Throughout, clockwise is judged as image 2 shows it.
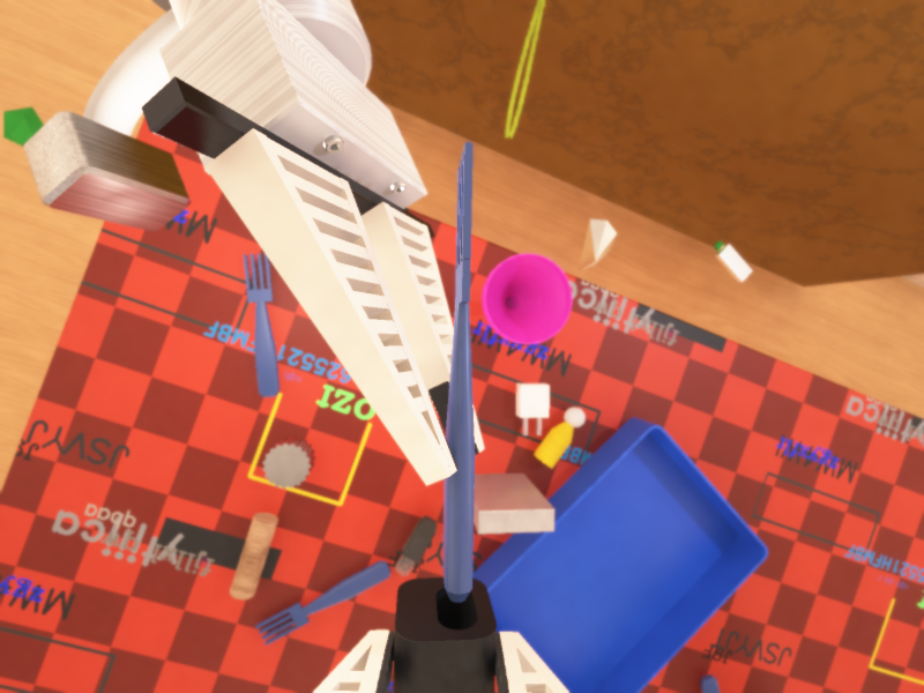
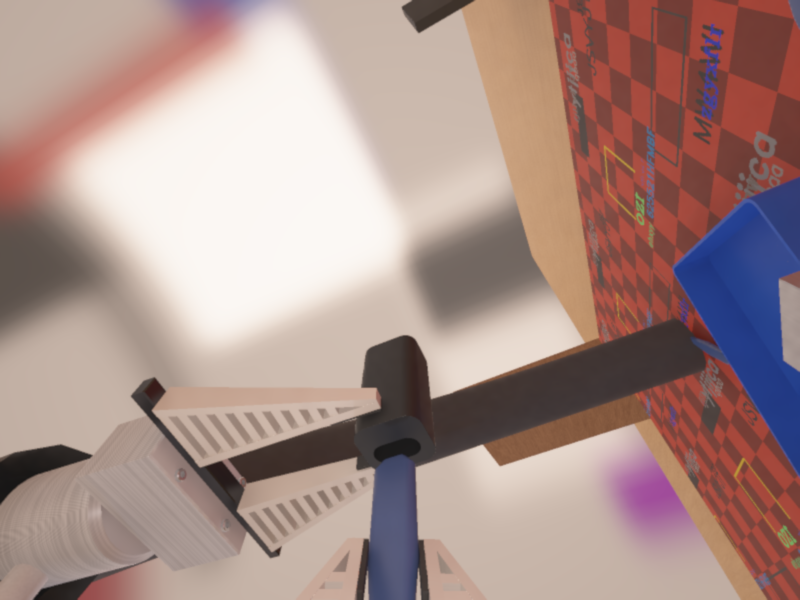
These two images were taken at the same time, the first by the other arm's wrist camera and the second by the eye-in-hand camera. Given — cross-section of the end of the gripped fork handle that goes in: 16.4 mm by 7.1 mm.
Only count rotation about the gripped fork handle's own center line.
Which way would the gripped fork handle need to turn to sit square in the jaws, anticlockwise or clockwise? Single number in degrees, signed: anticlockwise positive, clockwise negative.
-25.3
